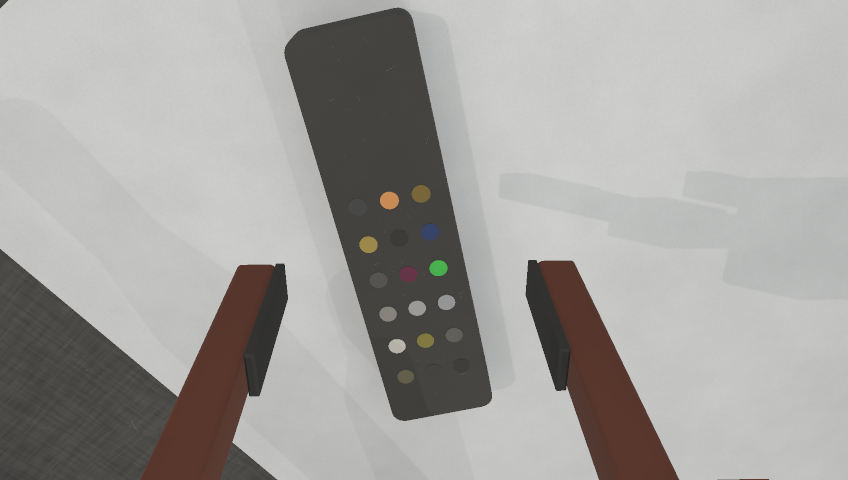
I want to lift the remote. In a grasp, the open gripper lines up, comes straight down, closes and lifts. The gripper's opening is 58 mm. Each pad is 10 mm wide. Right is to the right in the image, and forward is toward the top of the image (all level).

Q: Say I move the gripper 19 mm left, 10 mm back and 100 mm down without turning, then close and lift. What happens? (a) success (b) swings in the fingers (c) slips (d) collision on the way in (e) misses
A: d
